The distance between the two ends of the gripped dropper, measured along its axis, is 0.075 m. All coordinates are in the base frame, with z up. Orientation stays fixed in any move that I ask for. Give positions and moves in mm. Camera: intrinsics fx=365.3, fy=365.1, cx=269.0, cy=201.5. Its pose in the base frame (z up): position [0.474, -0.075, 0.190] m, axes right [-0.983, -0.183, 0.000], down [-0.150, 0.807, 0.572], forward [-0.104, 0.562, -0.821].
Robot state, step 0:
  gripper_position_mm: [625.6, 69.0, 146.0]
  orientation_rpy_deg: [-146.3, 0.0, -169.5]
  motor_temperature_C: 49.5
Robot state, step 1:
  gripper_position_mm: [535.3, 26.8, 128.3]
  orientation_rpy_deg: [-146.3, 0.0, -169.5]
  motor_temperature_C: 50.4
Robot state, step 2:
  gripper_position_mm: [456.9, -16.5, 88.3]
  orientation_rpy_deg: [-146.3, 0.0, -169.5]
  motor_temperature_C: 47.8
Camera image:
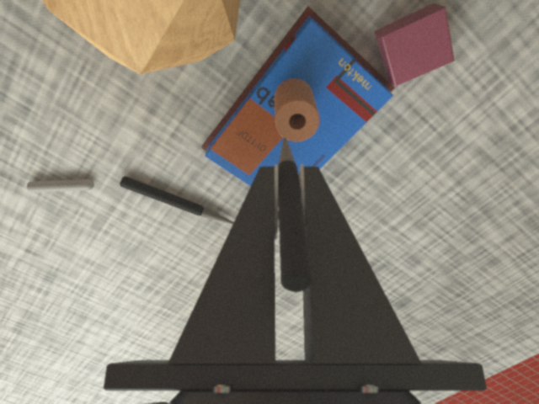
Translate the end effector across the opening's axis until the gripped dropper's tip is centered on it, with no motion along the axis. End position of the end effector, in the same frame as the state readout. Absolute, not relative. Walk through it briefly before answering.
Now at [456.9, -16.5, 88.3]
Move by [-5.5, -2.1, 0.0]
x: 456.9 - 5.5 = 451.4
y: -16.5 - 2.1 = -18.6
z: 88.3 + 0.0 = 88.3
=> [451.4, -18.6, 88.3]

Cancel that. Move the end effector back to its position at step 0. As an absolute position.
[625.6, 69.0, 146.0]

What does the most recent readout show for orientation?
[-146.3, 0.0, -169.5]
